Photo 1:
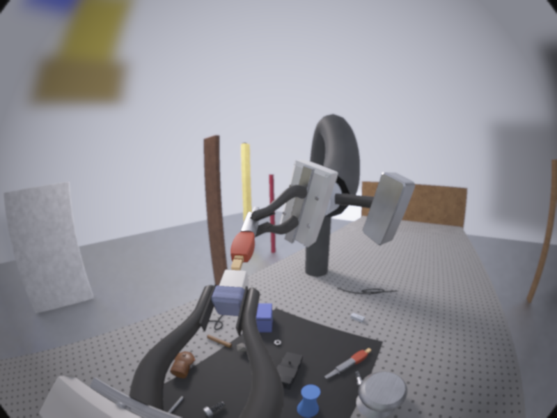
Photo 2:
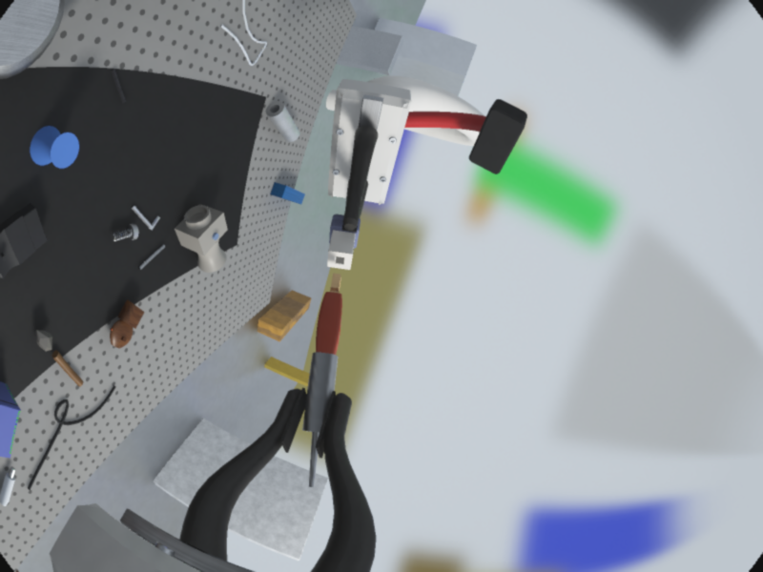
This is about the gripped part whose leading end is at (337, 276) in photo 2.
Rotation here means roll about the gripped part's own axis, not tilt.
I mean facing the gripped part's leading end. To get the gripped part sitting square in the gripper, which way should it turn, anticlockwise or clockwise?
clockwise
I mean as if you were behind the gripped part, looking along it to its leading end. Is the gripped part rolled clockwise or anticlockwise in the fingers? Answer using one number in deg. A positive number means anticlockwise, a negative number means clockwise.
-12.8
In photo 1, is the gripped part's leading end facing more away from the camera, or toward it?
toward
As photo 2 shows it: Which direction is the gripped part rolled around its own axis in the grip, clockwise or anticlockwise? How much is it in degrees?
clockwise, 12.8°
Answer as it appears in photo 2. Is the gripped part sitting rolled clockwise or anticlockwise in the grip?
clockwise
